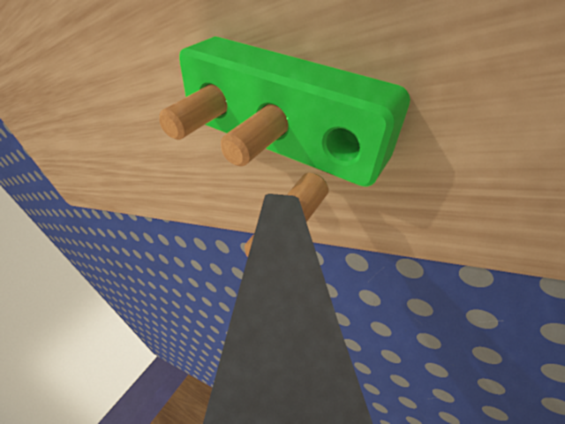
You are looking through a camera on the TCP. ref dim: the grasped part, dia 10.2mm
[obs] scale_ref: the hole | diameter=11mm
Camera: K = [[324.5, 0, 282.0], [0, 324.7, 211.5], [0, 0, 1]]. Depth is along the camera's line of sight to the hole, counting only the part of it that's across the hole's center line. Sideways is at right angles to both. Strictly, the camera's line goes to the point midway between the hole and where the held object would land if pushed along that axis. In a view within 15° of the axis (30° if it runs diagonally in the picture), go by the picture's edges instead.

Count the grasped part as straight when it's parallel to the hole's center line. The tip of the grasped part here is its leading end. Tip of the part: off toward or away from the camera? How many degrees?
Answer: Toward, 10°
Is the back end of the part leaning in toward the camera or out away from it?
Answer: away
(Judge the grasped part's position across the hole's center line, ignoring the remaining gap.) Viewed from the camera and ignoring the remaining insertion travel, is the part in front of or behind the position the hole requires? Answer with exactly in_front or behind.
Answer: behind
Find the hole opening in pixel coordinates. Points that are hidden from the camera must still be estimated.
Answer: [341, 146]
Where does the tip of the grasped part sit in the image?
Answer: [317, 182]
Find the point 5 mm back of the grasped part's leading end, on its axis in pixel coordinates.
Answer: [309, 192]
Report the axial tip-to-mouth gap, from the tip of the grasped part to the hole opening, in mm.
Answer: 2.6 mm
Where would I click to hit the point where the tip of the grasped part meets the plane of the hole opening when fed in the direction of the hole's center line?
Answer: [320, 178]
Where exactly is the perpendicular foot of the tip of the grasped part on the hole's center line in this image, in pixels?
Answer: [337, 150]
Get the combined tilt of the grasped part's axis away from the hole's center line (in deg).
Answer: 10 deg
